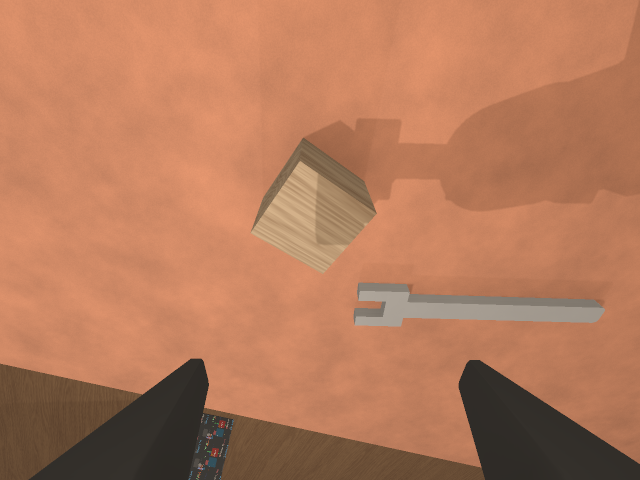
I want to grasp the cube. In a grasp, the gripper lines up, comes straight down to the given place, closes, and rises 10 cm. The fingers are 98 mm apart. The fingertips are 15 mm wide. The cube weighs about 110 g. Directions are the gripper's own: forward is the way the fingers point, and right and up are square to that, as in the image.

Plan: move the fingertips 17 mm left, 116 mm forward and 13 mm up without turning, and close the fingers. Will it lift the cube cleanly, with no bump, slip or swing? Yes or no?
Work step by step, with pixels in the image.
Open fingertips: (229, 208) and (373, 210)
Their height above the table: 38 mm
Way in: clear.
The fingers overlap it by 19 mm from their tips.
Width at the pads: 78 mm
Once gripped, the pads press on it head-on.
Weight: about 110 g
Center of mass: (312, 204), 0 mm horizontally from the middle of where it's gripped
The pads can hold that.
Answer: Yes

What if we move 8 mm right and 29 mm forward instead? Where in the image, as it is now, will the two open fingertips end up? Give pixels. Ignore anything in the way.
(242, 316) and (454, 318)

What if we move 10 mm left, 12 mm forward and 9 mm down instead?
(194, 360) and (424, 362)

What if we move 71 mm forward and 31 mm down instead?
(248, 303) and (403, 305)

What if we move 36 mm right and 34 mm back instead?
(296, 474) and (628, 473)

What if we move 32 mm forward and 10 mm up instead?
(223, 294) and (440, 296)

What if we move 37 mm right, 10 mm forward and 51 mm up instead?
(306, 244) and (602, 248)

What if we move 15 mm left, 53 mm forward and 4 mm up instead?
(206, 276) and (395, 278)

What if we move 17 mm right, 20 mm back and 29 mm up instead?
(231, 368) and (578, 369)
